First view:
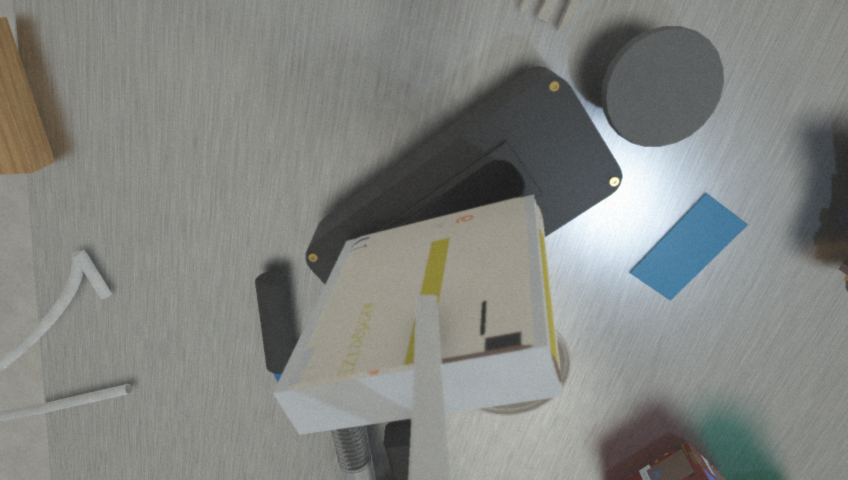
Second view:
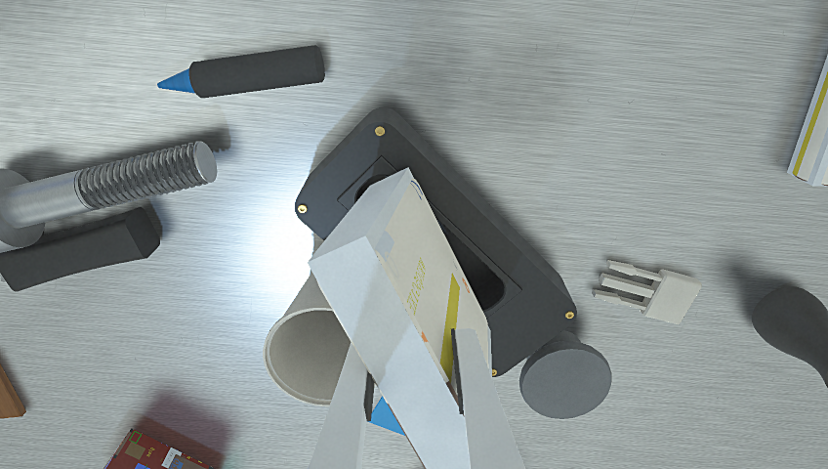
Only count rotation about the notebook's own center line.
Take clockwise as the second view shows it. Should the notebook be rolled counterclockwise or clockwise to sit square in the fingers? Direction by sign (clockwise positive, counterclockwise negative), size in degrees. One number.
+21.0
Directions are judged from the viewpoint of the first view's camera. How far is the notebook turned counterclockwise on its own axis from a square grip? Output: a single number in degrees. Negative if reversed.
+21.0
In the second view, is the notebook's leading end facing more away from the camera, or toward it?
Away
